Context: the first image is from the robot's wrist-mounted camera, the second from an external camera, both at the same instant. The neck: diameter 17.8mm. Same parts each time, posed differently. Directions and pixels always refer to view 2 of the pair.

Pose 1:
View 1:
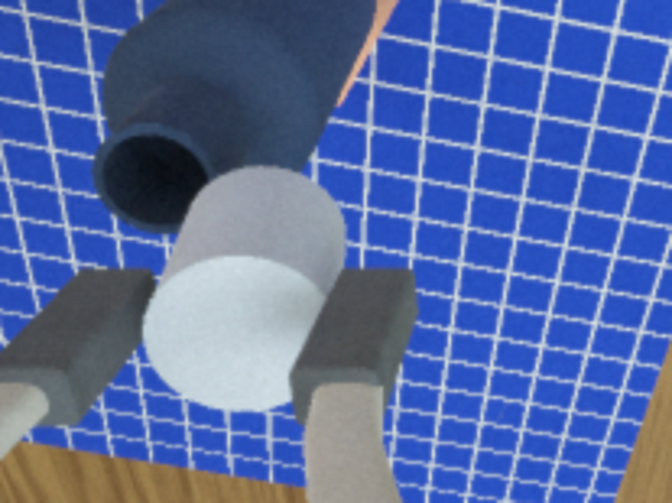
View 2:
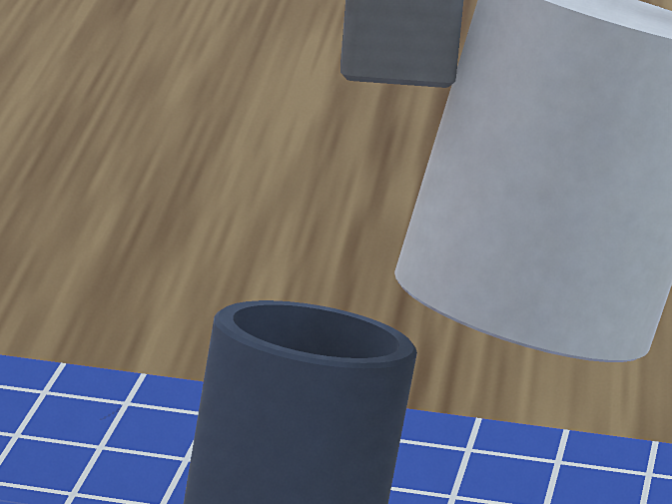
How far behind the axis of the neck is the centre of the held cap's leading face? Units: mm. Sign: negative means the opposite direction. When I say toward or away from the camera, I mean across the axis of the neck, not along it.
-5

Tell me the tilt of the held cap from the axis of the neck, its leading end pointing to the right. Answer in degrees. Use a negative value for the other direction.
-6

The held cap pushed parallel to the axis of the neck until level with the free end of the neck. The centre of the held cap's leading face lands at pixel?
(506,382)

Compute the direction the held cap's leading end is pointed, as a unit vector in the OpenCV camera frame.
[-0.26, 0.92, 0.29]

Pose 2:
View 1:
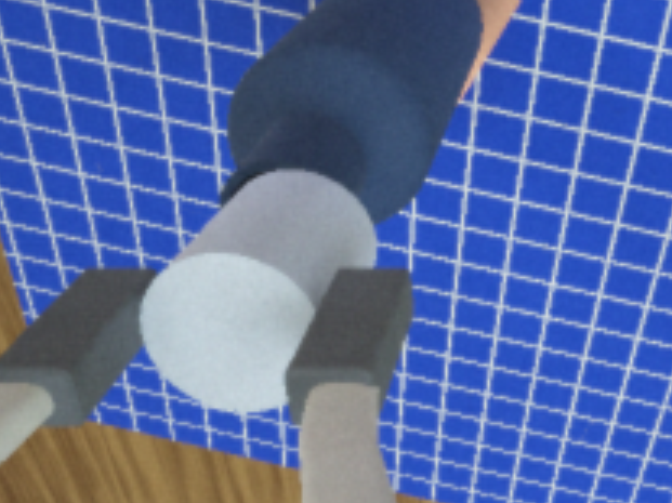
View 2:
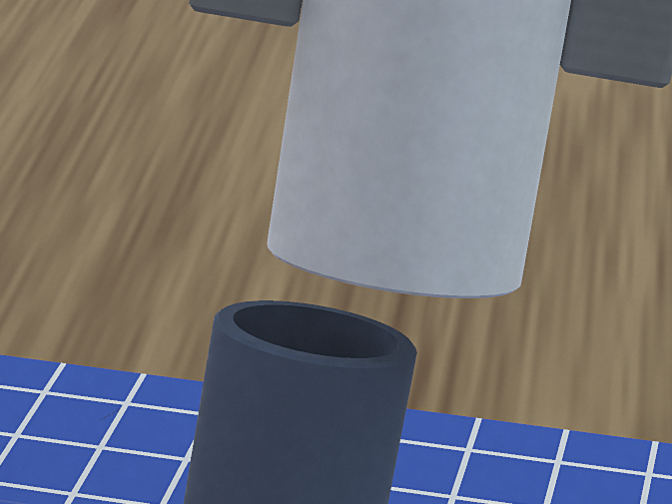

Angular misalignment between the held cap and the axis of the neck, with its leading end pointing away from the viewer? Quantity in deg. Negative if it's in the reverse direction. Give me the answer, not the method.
-2

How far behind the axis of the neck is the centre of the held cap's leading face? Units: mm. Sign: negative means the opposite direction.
0

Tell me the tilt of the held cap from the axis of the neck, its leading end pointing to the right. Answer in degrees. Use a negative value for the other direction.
1

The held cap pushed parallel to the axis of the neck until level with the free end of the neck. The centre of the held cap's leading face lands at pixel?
(378,342)

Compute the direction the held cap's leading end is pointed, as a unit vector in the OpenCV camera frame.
[-0.14, 0.96, 0.25]

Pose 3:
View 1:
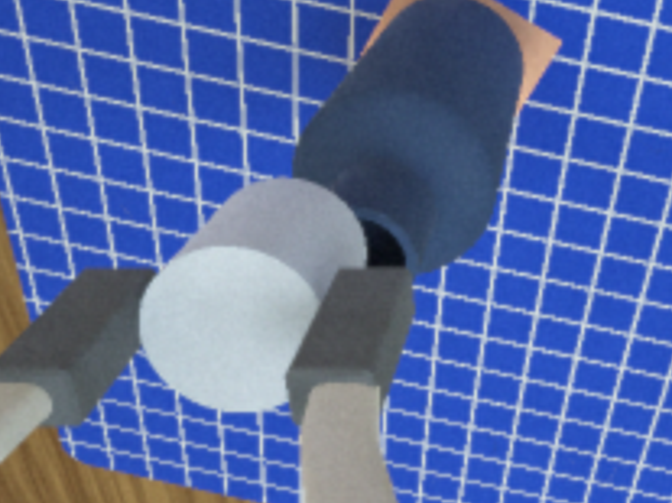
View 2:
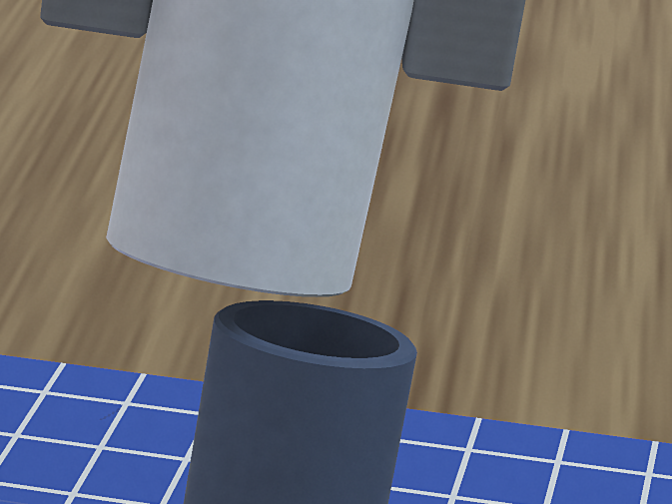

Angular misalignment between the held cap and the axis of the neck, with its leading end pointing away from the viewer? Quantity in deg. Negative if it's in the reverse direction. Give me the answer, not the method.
-4

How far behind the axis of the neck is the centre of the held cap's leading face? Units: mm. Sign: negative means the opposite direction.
4

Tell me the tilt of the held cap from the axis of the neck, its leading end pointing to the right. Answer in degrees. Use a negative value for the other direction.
-2

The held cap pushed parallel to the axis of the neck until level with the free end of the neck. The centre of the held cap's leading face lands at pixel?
(221,302)

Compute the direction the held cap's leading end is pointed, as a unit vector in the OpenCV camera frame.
[-0.20, 0.96, 0.22]

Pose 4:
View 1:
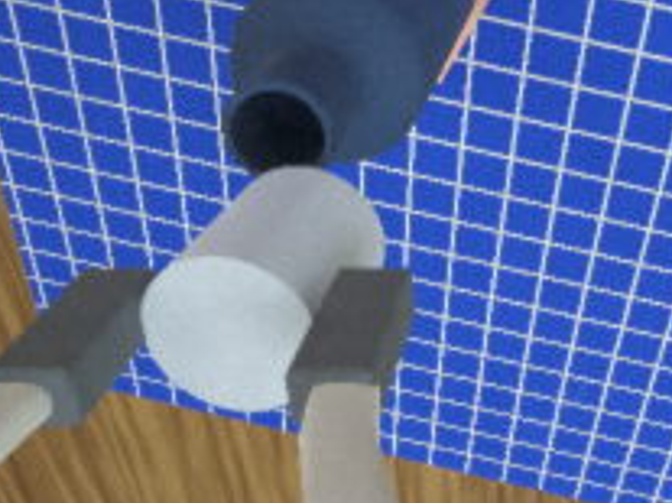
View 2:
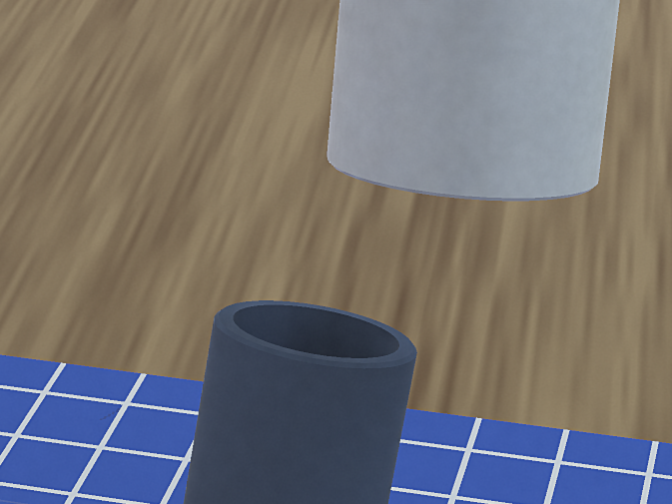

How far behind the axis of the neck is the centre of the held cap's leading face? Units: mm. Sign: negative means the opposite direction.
-8

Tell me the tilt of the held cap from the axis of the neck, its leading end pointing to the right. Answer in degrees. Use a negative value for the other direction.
5

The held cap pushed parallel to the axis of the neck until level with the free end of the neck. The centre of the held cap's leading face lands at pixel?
(422,376)

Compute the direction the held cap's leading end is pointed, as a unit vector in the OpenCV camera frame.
[-0.07, 0.96, 0.28]

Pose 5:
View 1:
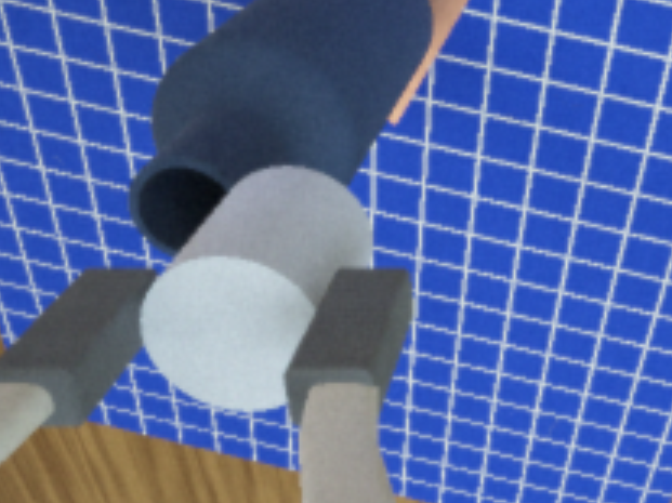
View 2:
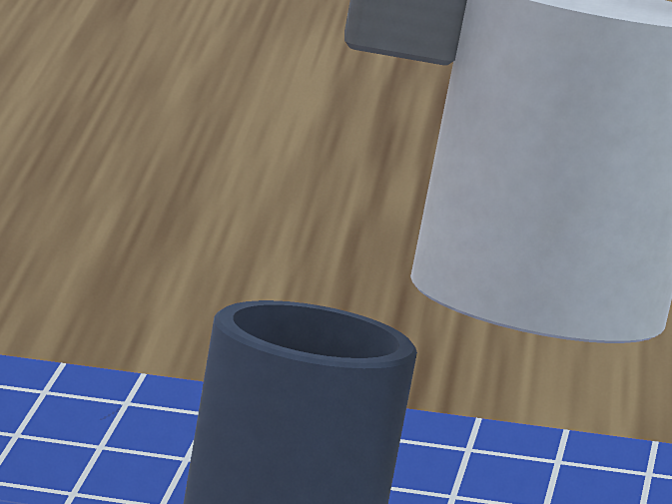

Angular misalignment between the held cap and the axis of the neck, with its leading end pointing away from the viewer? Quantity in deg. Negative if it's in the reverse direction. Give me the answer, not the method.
0

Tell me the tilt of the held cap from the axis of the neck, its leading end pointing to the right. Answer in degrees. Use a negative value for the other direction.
-1

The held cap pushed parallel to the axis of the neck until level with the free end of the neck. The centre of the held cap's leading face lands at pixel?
(523,367)

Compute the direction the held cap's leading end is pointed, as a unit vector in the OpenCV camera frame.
[-0.16, 0.95, 0.28]

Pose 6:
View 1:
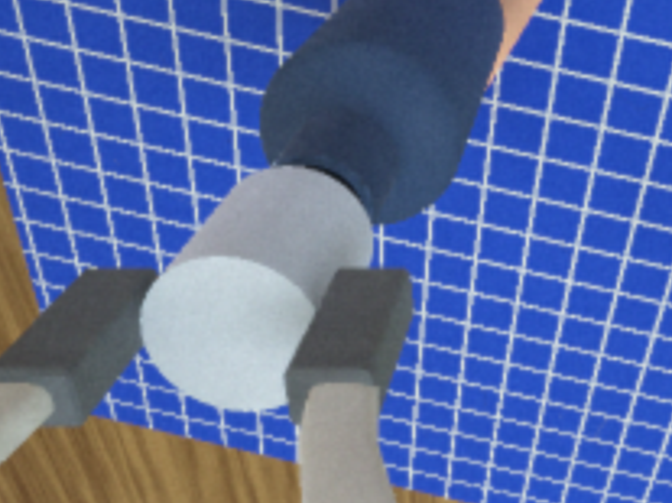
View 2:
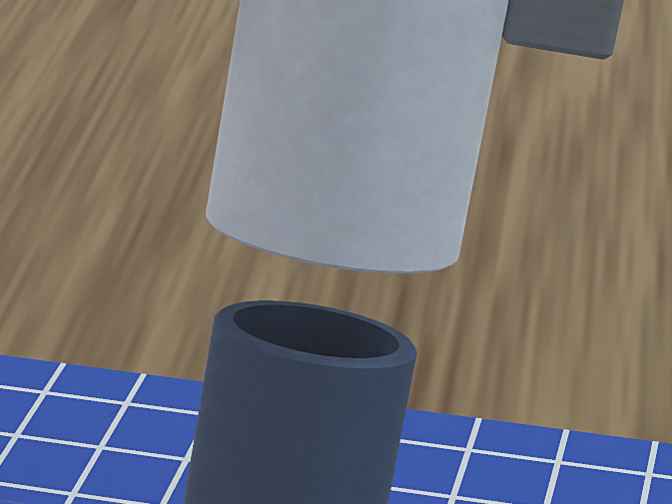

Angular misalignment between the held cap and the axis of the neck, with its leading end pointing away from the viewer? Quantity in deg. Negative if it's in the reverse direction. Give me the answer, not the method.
0

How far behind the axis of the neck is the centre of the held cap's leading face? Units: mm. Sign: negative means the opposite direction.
0

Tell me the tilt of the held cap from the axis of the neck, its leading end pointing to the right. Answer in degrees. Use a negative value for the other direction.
0

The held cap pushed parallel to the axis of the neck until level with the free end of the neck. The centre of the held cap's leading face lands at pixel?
(314,330)

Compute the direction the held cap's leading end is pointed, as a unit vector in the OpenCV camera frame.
[-0.15, 0.95, 0.29]
